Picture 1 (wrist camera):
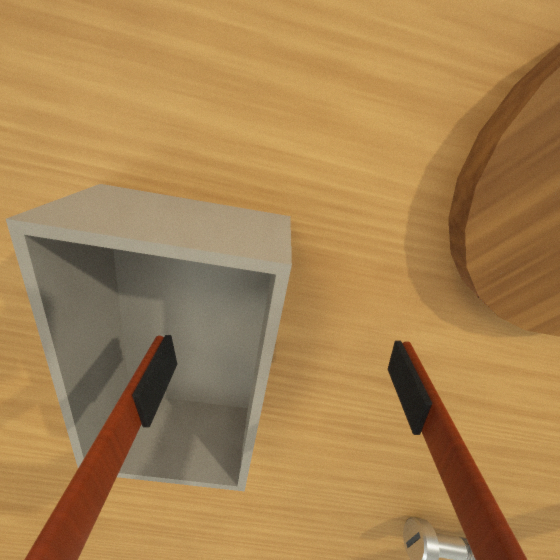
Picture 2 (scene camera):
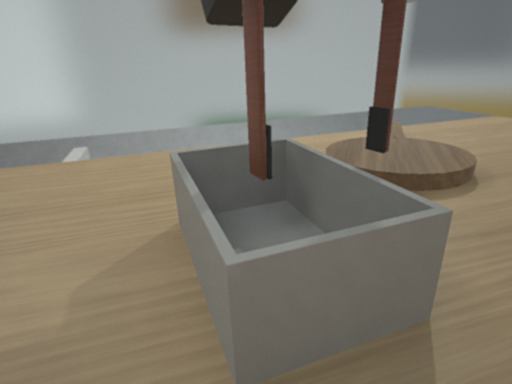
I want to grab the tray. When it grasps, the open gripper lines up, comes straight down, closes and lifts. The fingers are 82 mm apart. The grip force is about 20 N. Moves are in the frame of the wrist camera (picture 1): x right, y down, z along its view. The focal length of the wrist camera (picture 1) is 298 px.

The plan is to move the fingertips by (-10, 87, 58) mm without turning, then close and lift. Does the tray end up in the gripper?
No

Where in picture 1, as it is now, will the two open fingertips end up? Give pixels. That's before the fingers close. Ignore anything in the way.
(192, 478) and (334, 482)

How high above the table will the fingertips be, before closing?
33 mm

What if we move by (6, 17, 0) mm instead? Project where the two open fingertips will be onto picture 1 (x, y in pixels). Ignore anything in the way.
(189, 394) and (405, 400)

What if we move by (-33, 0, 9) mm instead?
(101, 344) and (300, 349)
